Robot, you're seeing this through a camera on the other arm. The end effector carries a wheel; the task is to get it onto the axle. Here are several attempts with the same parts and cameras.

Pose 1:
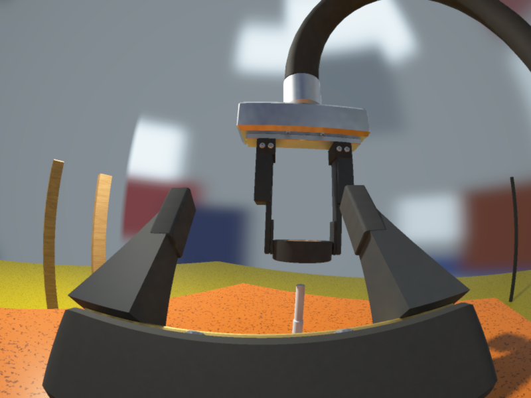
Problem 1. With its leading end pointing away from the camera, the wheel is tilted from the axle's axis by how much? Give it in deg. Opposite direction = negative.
0
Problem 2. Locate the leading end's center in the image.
(301, 259)
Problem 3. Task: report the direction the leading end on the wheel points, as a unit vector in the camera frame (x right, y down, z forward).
[-0.04, 0.99, -0.15]

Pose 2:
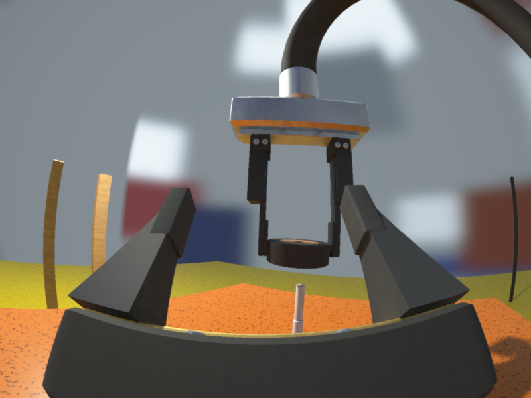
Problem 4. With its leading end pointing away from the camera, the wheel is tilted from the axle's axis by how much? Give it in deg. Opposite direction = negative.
+4
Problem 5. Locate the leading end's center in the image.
(297, 261)
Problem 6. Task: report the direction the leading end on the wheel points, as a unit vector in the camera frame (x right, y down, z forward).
[-0.07, 0.99, -0.07]

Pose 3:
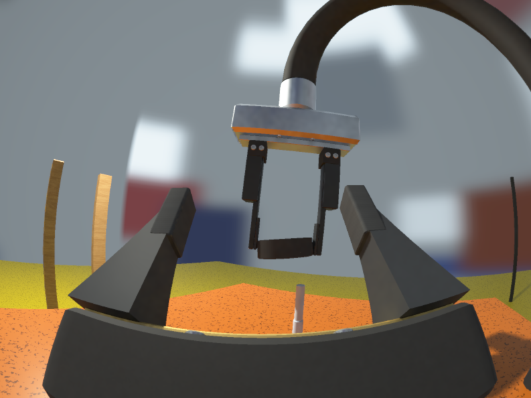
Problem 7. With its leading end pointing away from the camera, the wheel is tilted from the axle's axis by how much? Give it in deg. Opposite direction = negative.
-3
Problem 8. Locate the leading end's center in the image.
(285, 257)
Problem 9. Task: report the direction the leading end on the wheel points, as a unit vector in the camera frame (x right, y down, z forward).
[0.05, 0.98, -0.21]
